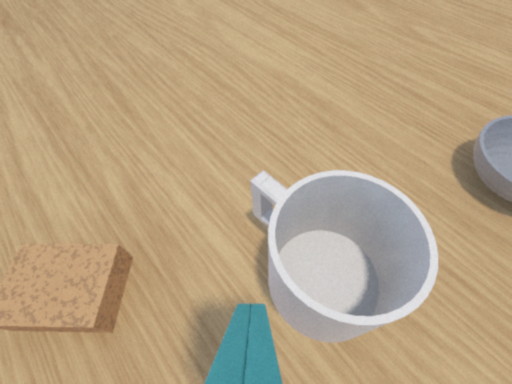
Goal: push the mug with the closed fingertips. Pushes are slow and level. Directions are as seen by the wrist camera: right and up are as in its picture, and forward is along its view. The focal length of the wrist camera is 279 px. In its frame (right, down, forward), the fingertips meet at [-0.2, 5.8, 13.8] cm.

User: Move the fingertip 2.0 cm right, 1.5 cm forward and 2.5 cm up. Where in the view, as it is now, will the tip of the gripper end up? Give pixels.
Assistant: [287, 251]

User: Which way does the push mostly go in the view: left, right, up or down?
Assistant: up

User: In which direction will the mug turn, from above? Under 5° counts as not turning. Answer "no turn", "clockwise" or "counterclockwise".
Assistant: clockwise

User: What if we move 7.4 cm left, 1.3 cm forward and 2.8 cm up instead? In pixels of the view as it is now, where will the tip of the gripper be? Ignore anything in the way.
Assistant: [114, 247]

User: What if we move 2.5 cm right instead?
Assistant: [301, 309]

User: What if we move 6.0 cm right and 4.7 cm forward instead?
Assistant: [343, 279]
